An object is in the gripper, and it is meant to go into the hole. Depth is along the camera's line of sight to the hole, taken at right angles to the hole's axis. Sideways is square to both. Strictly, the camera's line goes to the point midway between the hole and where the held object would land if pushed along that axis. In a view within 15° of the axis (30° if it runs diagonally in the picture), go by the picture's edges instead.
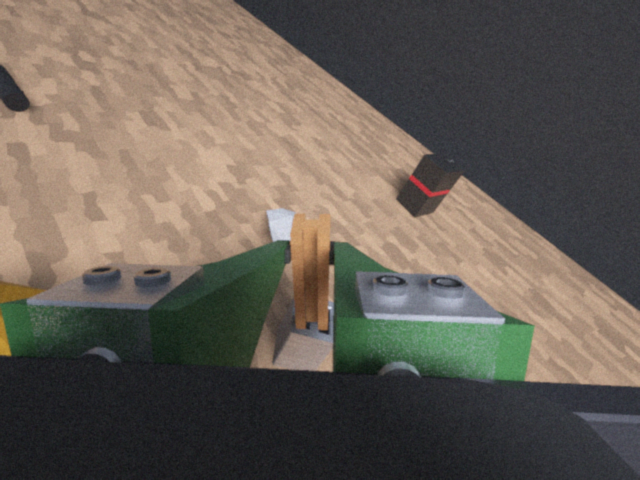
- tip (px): (312, 317)
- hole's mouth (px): (315, 316)
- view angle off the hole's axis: 38°
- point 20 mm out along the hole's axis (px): (328, 295)
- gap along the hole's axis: 7.3 mm
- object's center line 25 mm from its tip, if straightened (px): (330, 288)
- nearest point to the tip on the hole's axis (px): (320, 309)
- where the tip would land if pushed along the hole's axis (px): (308, 324)

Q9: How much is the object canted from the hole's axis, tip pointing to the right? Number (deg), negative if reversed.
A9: 21

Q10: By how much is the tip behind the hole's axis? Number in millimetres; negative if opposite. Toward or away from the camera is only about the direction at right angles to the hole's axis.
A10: -7.0

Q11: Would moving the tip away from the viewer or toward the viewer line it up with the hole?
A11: away

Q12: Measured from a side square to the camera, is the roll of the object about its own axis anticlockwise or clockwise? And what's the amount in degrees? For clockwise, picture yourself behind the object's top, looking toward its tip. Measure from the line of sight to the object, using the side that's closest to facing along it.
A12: 5° clockwise
